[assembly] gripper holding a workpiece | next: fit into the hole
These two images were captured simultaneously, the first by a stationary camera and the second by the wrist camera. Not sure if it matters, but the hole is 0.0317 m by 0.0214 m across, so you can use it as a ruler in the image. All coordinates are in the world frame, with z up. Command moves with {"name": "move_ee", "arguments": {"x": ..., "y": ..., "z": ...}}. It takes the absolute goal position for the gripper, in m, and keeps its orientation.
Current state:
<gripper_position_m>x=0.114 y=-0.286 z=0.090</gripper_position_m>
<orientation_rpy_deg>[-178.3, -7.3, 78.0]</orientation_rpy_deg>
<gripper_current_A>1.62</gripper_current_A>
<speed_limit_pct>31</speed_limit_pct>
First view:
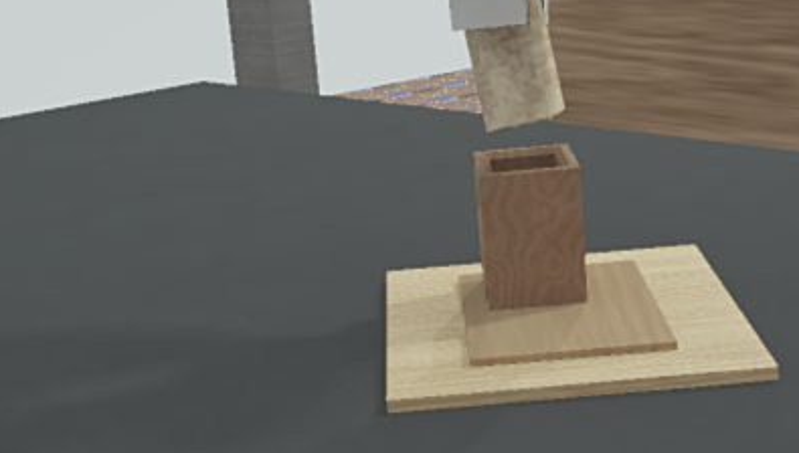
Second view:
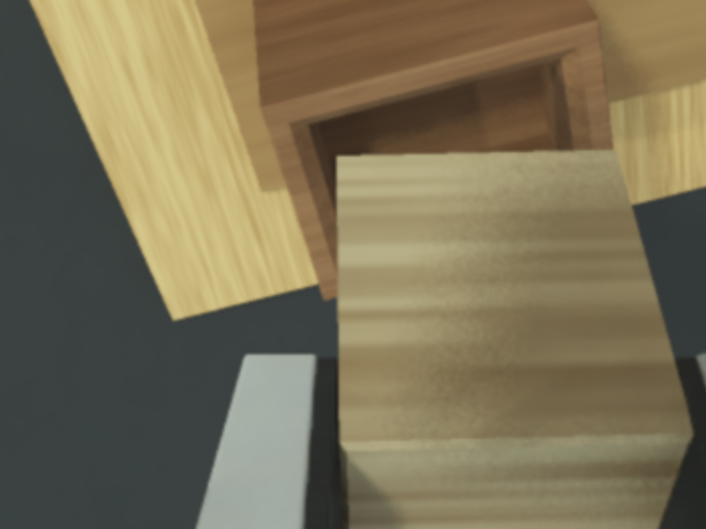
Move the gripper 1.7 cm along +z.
{"name": "move_ee", "arguments": {"x": 0.114, "y": -0.286, "z": 0.107}}
